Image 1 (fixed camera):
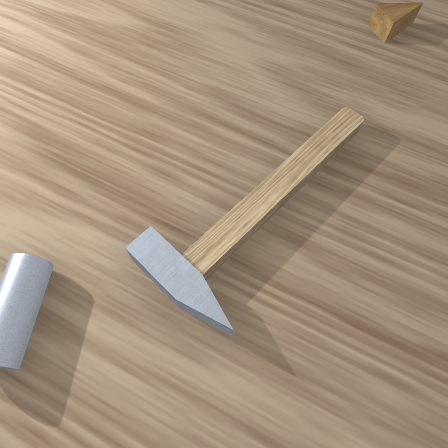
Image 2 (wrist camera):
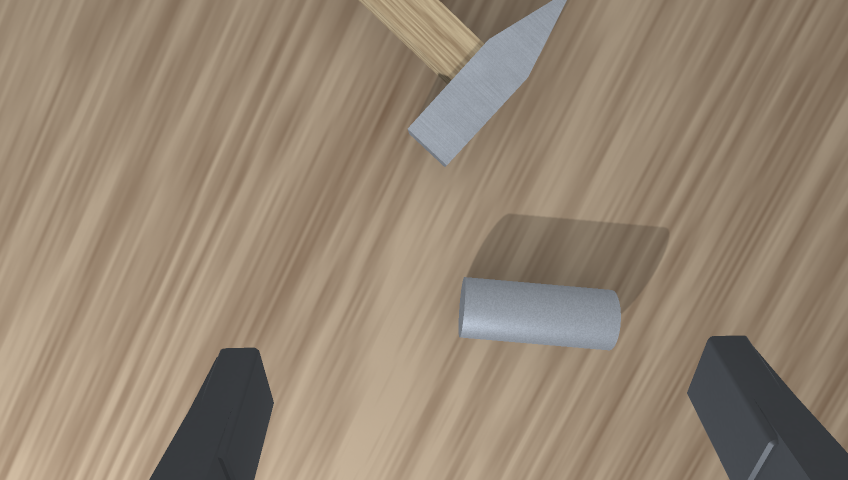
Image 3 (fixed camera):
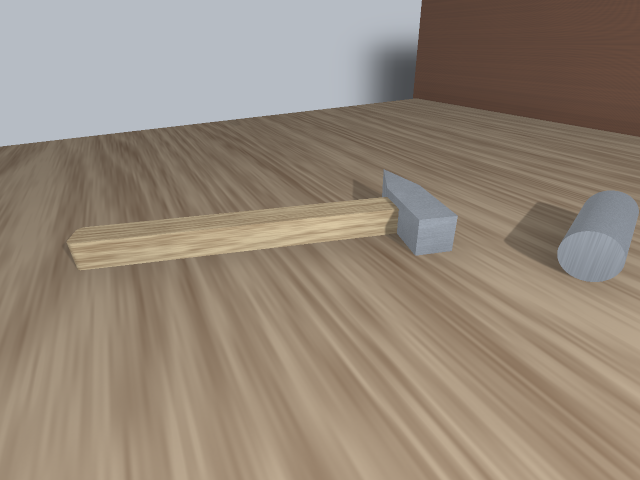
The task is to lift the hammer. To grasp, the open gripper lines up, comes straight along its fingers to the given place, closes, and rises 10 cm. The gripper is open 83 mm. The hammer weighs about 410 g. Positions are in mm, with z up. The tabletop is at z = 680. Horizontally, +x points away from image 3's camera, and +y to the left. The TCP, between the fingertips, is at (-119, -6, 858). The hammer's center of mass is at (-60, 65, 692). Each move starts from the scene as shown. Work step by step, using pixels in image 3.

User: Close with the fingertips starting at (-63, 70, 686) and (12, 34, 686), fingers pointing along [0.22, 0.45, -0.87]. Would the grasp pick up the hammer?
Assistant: Open fingertips: (383, 223) and (411, 184)
Their height above the table: 6 mm
Way in: a finger hits the hammer at (413, 203).
Answer: No.

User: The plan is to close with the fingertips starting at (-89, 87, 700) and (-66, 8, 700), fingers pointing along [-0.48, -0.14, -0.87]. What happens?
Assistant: Open fingertips: (364, 221) and (479, 203)
Their height above the table: 20 mm
Way in: clear.
The fingers overlap it by 9 mm from their tips.
Width at the pads: 25 mm
Once gripped, the pads press on it head-on.
Weight: about 410 g
Center of mass: (391, 213)
The pads can hold that.
Answer: It's held firmly, and lifts cleanly.

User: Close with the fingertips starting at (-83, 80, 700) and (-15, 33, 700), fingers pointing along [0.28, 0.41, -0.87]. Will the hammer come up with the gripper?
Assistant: Open fingertips: (374, 217) and (422, 179)
Their height above the table: 20 mm
Way in: clear.
The fingers overlap it by 9 mm from their tips.
They meet a corner or a slope.
That's too steep for friction to hold.
Answer: No

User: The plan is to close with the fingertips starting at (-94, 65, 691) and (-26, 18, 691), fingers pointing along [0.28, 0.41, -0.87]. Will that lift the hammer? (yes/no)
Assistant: Open fingertips: (399, 237) and (443, 194)
Their height above the table: 11 mm
Way in: clear.
The fingers overlap it by 20 mm from their tips.
Width at the pads: 44 mm
Once gripped, the pads press on it head-on.
Weight: about 410 g
Center of mass: (391, 213)
The pads can hold that.
Answer: yes
